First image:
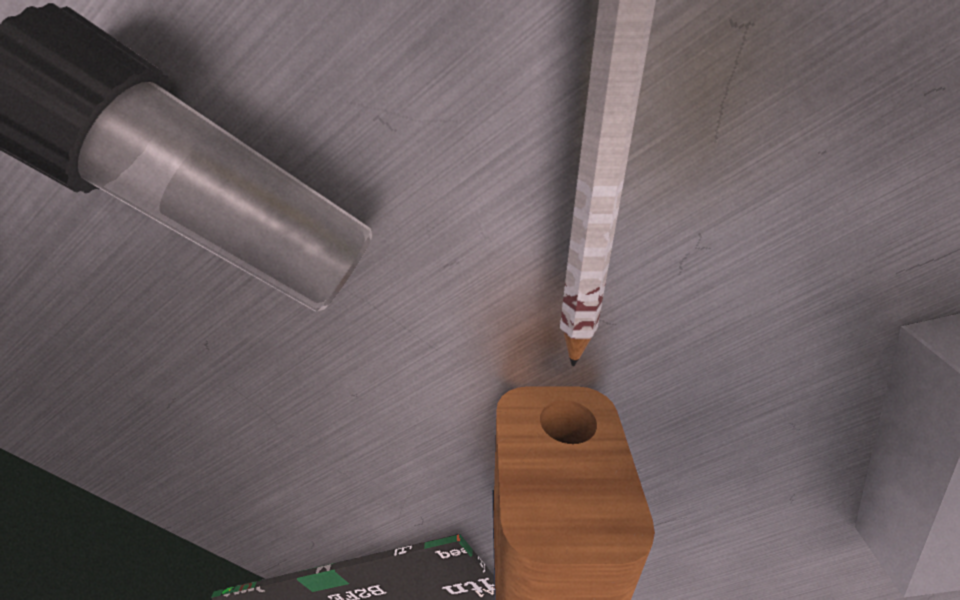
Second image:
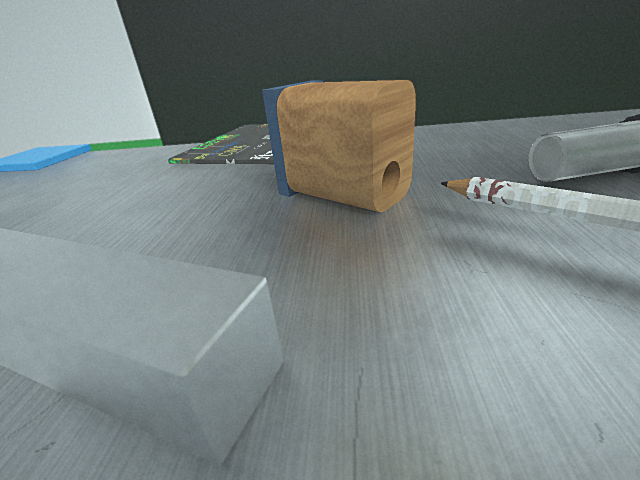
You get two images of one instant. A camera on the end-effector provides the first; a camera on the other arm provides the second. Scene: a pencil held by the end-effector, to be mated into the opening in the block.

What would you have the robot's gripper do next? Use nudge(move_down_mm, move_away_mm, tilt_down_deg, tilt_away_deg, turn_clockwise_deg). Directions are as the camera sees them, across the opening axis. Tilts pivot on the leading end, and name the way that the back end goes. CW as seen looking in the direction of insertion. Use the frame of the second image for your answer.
nudge(1.6, -0.7, 0, 0, 0)
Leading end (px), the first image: (573, 365)
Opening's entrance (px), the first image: (568, 421)
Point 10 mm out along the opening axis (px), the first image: (572, 393)
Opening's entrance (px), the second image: (391, 178)
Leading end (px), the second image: (441, 183)
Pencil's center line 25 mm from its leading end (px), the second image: (514, 195)
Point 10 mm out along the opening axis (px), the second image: (413, 182)
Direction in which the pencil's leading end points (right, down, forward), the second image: [-0.76, -0.26, 0.60]
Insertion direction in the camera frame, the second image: [-0.76, -0.26, 0.60]
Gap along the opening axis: 21 mm
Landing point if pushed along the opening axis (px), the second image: (392, 175)
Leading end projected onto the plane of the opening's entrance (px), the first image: (564, 424)
